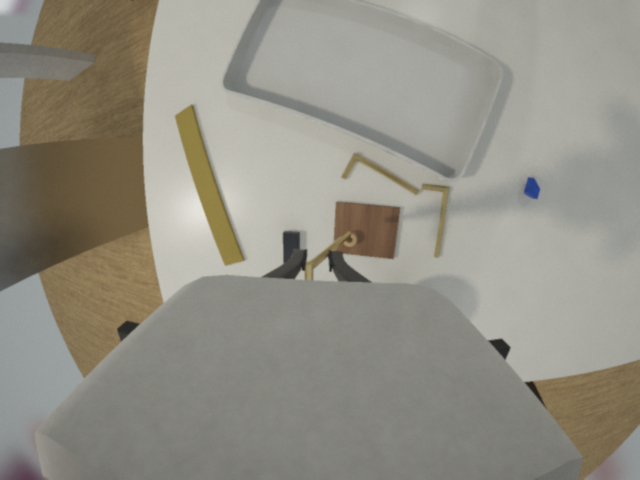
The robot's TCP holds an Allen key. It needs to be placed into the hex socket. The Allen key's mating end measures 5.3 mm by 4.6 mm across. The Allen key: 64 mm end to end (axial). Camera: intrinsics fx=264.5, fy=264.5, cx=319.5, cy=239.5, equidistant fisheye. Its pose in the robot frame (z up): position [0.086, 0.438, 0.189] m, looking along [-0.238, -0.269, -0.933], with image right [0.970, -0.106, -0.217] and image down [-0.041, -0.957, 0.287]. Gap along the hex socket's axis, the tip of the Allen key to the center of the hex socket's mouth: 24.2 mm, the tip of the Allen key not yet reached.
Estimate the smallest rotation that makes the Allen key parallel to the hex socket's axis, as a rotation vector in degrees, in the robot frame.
[-2, 15, 0]

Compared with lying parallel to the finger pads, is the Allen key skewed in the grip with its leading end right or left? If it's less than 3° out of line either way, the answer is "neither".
right

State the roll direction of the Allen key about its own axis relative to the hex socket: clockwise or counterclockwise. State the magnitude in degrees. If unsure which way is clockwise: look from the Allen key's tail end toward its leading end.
Unclear from this view: probably between 20° clockwise and 20° counterclockwise. A closer look or another angle would help.

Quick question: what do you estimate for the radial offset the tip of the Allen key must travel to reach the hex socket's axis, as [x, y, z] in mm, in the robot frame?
[-2.9, -11.8, 0.0]

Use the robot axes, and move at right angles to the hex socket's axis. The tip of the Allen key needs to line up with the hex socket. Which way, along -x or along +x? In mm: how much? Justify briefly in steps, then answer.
Move right ≈ 2.5 mm, along [0.90, -0.43, 0.00]
Move to the far side ≈ 11.9 mm, along [-0.43, -0.90, 0.00]
x: 2.5 × 0.9 + 11.9 × -0.43 = -2.9 mm
Final answer: -x, 2.9 mm

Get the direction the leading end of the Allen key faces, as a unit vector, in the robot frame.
[0.26, 0.04, -0.97]

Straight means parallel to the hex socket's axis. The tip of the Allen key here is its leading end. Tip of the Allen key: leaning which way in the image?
Right

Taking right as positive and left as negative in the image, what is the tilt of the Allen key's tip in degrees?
12°

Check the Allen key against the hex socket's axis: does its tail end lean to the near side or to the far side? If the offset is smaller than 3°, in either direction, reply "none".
far side

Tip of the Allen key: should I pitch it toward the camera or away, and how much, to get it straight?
Away, 9°

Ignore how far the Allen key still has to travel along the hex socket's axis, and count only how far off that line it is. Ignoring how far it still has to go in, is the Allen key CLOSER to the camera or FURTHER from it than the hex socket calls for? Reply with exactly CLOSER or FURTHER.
CLOSER

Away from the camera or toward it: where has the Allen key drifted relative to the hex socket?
Toward it
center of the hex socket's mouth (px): (349, 240)
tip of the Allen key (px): (348, 234)
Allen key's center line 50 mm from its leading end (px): (318, 259)
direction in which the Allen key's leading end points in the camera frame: [0.46, -0.33, 0.83]
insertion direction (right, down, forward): [0.22, -0.29, 0.93]
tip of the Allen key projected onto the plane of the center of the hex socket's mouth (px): (351, 226)
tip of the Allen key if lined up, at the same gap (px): (346, 248)
